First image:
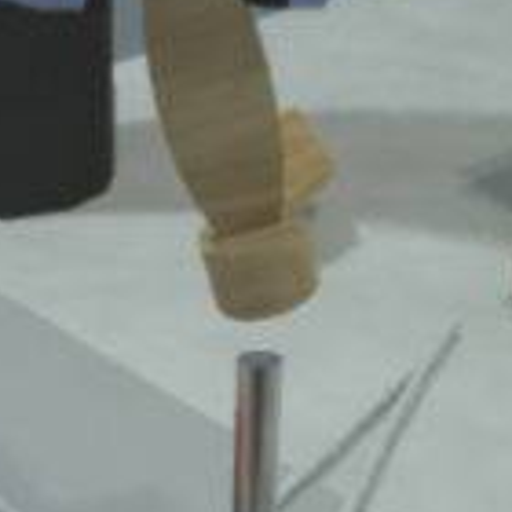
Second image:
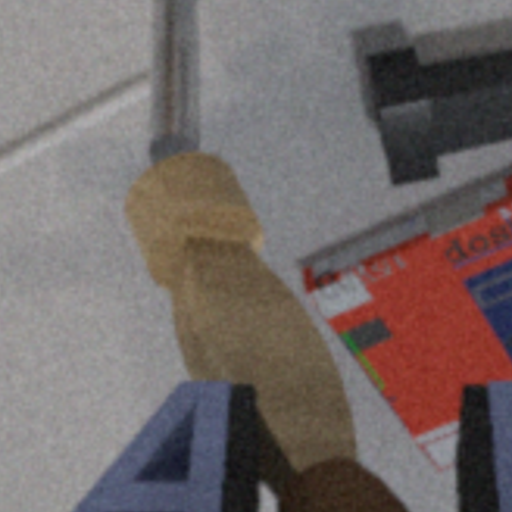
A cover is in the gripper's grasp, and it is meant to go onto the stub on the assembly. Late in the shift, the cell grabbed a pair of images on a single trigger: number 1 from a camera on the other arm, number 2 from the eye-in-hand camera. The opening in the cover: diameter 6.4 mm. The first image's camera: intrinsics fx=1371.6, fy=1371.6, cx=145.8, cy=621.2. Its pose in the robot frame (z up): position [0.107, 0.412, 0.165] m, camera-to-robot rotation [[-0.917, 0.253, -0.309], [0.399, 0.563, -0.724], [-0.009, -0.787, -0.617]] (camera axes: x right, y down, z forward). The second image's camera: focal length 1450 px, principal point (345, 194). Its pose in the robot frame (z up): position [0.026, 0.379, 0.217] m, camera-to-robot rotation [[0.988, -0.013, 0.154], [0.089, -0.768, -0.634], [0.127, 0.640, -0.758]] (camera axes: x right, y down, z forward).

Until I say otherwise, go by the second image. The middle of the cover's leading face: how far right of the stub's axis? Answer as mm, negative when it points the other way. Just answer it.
0.7

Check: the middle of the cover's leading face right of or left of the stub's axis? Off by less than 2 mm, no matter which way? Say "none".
none

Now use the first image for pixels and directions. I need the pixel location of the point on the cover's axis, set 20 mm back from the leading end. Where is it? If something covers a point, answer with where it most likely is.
(226, 136)

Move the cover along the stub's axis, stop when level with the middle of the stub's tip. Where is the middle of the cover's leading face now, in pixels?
(265, 367)

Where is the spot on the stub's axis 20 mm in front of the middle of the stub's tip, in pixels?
(266, 198)

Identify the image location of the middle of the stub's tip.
(260, 359)

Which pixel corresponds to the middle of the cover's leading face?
(268, 293)

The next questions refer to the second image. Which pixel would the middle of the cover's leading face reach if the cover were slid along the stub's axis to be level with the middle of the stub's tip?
(180, 136)

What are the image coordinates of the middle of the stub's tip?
(173, 153)

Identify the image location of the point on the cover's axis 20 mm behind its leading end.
(242, 325)

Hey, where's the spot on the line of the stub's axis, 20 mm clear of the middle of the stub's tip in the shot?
(172, 283)

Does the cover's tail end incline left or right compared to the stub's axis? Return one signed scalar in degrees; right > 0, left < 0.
18.6

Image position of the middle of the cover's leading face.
(180, 194)

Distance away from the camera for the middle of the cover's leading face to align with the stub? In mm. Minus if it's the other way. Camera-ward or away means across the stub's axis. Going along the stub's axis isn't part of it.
2.7

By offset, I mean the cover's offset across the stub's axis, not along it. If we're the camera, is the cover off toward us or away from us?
toward us
